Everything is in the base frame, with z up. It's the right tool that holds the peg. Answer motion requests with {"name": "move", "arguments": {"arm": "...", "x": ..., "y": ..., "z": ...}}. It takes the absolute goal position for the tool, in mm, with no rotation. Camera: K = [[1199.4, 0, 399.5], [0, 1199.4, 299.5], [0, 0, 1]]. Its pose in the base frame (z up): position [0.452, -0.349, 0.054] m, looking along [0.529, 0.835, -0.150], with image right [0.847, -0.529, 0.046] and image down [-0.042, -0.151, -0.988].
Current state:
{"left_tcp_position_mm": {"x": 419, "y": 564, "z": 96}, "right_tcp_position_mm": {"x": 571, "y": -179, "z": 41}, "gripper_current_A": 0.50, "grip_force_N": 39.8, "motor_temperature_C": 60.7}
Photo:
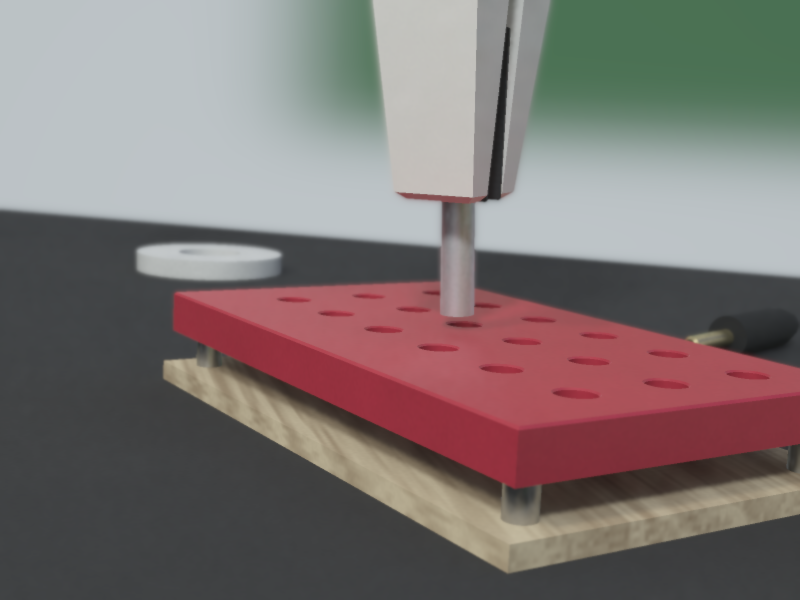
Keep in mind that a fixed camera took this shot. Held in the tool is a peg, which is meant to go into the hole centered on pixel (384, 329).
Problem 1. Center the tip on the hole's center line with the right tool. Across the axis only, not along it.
{"name": "move", "arguments": {"arm": "right", "x": 558, "y": -175, "z": 41}}
